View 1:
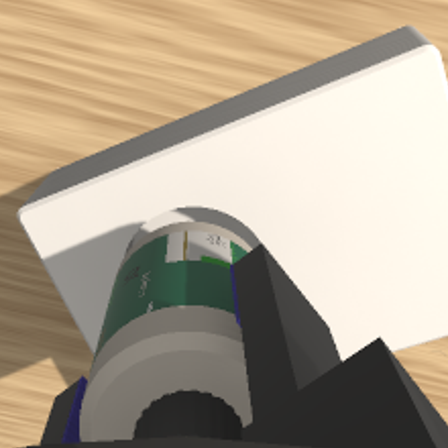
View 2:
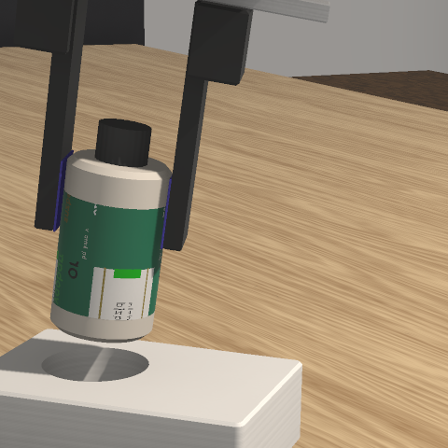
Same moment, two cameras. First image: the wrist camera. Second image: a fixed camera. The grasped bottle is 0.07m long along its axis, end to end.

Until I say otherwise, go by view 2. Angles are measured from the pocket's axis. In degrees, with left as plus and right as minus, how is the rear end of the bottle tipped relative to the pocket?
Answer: -7°
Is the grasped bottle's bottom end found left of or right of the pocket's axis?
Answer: right
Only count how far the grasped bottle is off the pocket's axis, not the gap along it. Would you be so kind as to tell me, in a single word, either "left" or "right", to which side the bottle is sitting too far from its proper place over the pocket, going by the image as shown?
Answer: right
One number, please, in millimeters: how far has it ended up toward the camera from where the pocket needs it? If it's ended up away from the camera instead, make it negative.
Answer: -1 mm
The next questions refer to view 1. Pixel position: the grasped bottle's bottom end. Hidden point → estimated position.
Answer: [191, 293]
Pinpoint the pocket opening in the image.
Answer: [196, 278]
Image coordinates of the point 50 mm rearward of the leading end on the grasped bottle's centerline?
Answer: [189, 410]
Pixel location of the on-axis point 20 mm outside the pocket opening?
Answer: [187, 318]
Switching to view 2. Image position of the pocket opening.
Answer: [95, 364]
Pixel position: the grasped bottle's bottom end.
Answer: [101, 327]
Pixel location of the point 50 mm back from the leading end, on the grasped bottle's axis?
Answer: [118, 184]
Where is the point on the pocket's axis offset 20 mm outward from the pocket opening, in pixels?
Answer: [95, 307]
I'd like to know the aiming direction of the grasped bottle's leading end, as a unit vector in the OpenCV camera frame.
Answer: [-0.19, 0.94, 0.29]
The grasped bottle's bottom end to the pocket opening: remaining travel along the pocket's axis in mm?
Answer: 13 mm
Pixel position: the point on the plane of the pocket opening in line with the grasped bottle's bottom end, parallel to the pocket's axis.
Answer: [101, 362]
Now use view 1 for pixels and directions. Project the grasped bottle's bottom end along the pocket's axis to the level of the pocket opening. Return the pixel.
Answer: [197, 269]
